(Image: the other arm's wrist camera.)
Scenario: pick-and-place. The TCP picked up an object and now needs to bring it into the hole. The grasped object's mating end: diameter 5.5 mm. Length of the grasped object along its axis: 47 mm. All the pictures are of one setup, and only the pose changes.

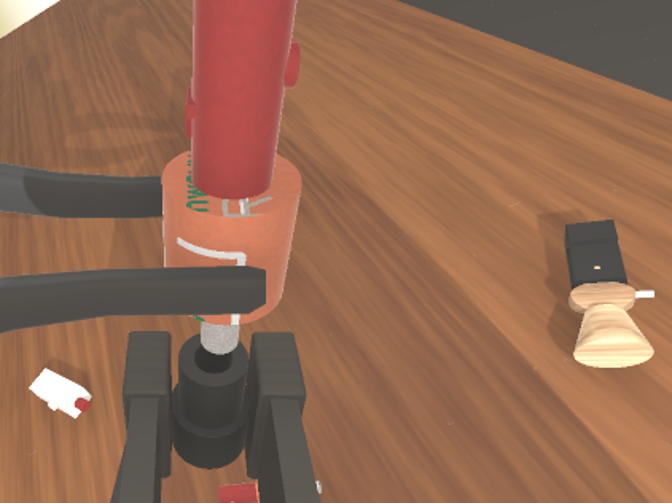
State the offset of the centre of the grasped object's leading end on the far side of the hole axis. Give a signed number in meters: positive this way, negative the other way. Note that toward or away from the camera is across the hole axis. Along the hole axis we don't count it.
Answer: -0.0019
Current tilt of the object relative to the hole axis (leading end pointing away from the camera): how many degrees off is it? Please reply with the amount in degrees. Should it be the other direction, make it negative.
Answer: -2
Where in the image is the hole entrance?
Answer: (213, 357)
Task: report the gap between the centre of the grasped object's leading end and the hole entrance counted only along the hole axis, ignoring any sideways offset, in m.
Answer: 0.0065

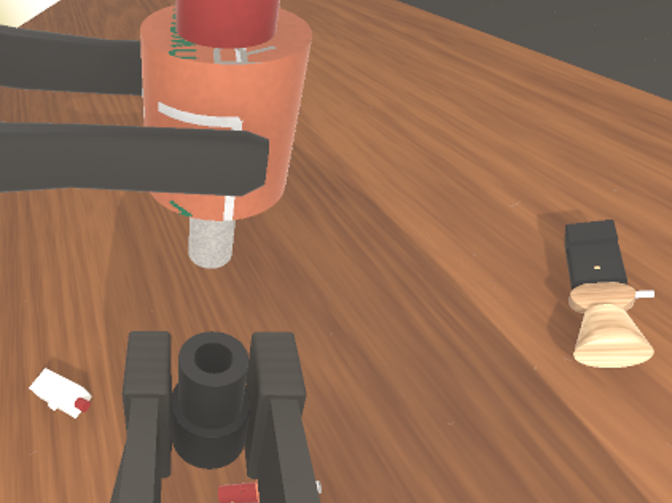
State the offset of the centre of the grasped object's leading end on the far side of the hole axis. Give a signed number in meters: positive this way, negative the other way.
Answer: -0.0007
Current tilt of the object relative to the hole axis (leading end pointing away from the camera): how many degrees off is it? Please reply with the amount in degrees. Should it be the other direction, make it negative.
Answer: 0
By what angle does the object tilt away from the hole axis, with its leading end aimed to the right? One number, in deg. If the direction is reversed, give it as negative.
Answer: -1
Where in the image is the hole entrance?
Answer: (213, 357)
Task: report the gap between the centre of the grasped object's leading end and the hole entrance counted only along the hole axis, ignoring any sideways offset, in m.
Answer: 0.0221

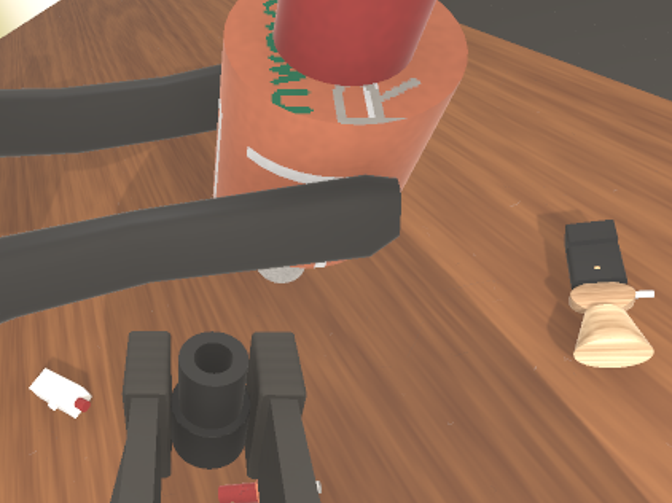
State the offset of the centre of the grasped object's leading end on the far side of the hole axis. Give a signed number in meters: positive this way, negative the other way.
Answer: -0.0078
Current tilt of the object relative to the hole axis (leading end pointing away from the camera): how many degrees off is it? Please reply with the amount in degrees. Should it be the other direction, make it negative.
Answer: +16
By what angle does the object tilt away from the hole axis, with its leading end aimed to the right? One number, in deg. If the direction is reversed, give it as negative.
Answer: -2
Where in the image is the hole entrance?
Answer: (213, 357)
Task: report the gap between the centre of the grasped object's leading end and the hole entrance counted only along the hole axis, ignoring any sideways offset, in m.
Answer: 0.0280

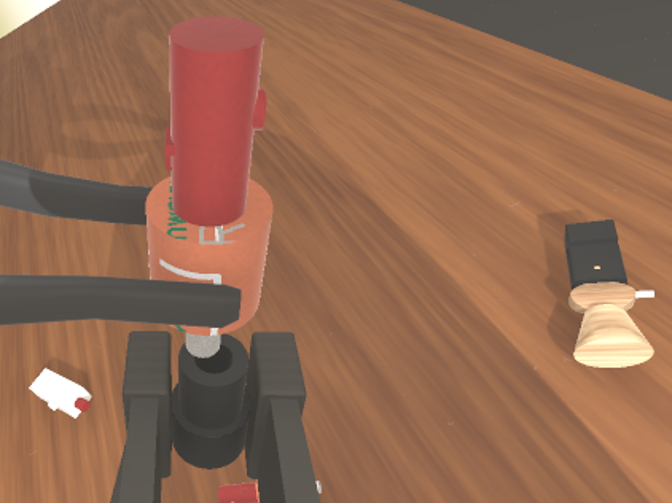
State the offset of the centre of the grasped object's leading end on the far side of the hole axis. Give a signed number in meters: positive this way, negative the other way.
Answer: +0.0017
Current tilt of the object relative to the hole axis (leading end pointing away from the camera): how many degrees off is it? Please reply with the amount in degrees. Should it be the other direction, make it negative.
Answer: 0
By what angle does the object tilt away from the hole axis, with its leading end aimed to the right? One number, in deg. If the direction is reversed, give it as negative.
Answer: 0
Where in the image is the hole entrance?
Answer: (213, 357)
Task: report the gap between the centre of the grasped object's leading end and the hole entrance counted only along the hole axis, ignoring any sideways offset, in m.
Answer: 0.0010
